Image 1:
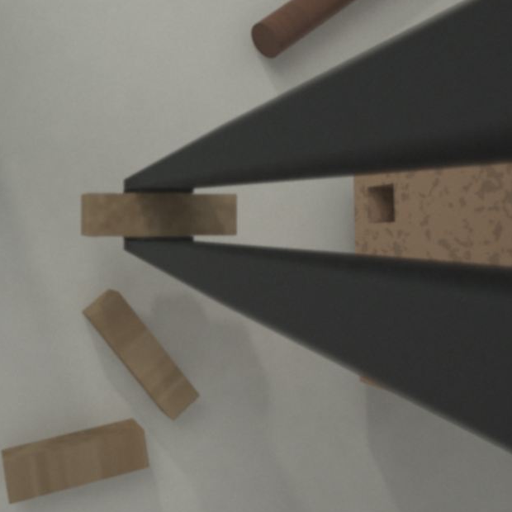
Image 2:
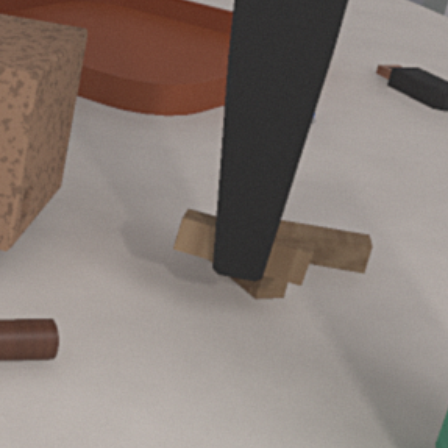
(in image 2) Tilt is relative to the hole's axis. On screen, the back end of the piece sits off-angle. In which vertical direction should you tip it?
Up
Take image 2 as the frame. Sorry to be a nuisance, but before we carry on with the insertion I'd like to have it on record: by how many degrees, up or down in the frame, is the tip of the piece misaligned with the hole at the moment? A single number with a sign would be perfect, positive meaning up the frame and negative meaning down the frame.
+3°
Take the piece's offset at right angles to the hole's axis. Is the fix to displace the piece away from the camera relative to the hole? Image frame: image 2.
No
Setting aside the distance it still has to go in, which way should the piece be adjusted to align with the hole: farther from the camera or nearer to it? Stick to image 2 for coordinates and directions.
Nearer
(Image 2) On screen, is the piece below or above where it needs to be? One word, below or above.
above
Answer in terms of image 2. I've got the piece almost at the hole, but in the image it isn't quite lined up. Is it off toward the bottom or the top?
top
